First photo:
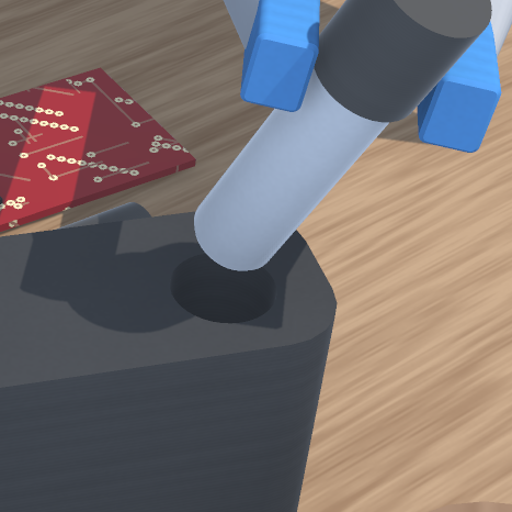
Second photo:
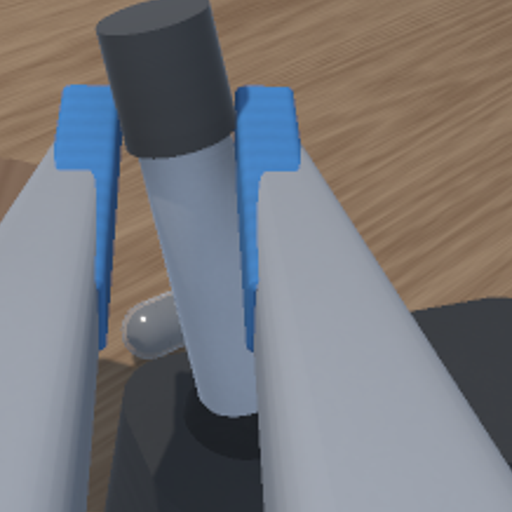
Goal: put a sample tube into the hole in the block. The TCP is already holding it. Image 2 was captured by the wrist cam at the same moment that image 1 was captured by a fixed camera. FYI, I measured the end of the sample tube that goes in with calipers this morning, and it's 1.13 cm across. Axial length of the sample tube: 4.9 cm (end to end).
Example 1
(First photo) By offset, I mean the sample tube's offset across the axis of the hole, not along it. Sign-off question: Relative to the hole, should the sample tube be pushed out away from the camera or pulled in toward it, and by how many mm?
In toward the camera, 2.4 mm
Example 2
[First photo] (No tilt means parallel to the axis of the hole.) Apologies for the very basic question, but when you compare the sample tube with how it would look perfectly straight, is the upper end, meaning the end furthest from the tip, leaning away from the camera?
No
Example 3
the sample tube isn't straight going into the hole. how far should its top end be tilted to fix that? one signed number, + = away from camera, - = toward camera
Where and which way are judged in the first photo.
+12°
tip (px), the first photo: (230, 236)
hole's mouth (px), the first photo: (223, 287)
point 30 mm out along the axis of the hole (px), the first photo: (249, 96)
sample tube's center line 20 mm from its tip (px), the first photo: (305, 146)
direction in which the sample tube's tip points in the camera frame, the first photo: [-0.36, 0.52, 0.78]
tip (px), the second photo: (244, 390)
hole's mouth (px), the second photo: (236, 416)
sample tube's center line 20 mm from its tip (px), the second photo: (208, 243)
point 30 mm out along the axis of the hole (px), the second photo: (277, 223)
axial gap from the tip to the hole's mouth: 6.5 mm
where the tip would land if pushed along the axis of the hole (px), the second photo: (236, 430)
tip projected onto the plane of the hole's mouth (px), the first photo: (225, 275)
